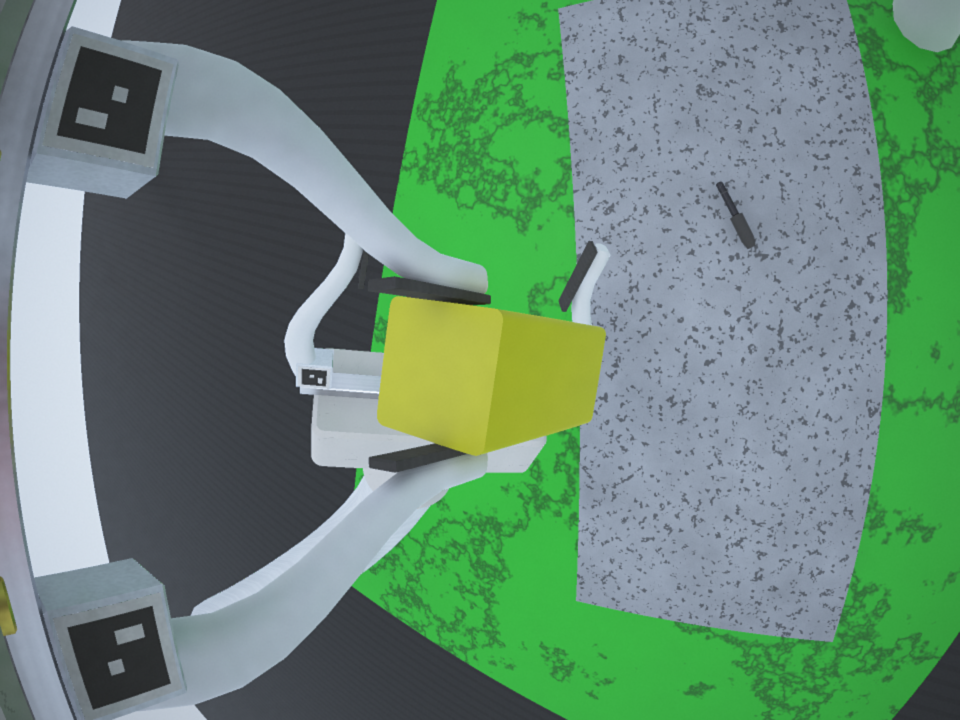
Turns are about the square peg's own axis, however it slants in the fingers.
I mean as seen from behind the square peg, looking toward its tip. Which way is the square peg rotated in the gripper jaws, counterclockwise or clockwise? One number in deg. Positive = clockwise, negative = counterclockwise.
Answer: 10
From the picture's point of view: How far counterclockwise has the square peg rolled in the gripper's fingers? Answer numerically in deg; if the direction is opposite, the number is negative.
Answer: -10
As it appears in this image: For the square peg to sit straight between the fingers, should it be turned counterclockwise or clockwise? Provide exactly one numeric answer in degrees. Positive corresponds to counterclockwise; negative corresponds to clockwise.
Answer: 10
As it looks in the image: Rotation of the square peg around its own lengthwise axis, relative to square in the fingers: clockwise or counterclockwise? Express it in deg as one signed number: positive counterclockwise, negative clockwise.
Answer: -10
